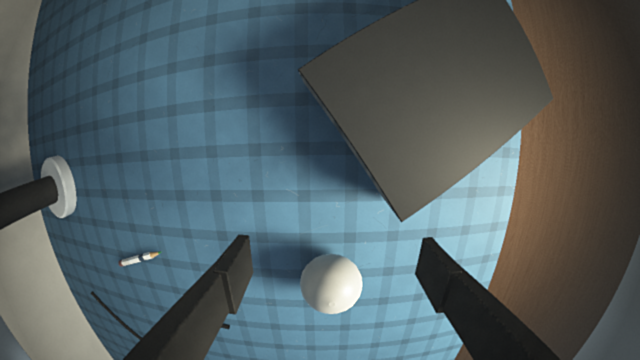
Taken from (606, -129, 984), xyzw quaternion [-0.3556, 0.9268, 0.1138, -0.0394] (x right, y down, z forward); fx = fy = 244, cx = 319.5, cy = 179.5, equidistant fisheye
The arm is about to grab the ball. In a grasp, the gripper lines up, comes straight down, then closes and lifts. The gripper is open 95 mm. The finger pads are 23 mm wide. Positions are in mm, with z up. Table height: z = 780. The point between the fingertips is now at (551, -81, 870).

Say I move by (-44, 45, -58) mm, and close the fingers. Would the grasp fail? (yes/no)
no

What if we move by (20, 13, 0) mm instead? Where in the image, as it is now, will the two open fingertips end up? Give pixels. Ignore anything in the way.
(213, 246) and (381, 253)

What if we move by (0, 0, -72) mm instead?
(274, 210) and (388, 212)
